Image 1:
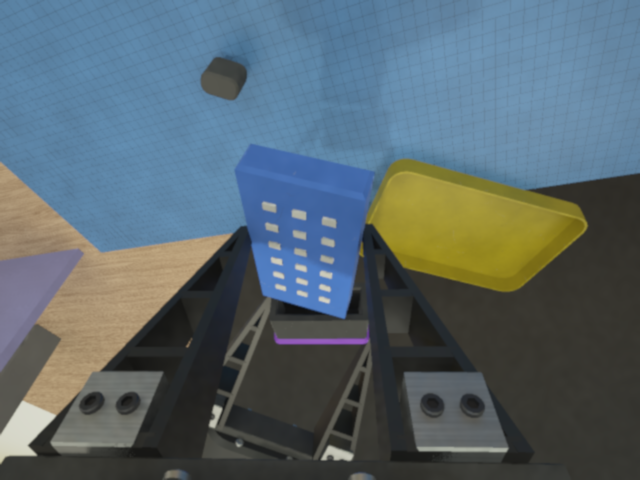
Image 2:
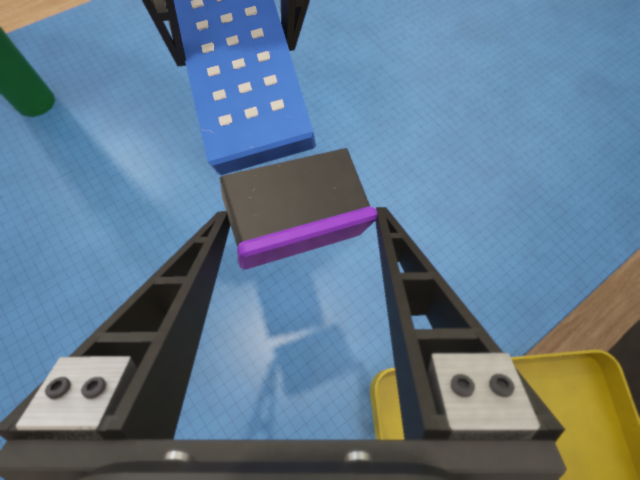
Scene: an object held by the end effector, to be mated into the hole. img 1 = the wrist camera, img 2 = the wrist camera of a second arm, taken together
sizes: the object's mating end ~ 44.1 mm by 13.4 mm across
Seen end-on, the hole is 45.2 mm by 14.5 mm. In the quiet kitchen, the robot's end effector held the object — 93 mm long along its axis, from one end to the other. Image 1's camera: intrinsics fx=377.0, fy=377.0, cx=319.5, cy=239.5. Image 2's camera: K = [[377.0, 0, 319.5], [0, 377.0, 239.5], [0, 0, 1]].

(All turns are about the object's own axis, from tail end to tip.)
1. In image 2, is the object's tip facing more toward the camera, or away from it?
Toward
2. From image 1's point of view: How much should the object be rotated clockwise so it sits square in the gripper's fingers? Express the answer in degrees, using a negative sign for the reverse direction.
-16
